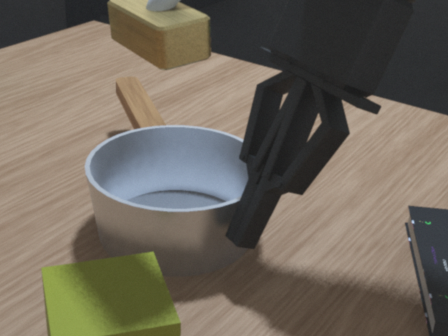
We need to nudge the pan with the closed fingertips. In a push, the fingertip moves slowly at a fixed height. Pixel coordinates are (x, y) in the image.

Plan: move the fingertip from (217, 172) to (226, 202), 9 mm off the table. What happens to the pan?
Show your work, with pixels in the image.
In the image, it goes mostly down.
The center of mass is at (173, 199). Projected to the push's height, it's at (173, 214).
The push's line passes right of the center of mass.
Pushing down, right of the center of mass, turns it clockwise.
Answer: It slides, and turns clockwise by about 20° (seen from above).
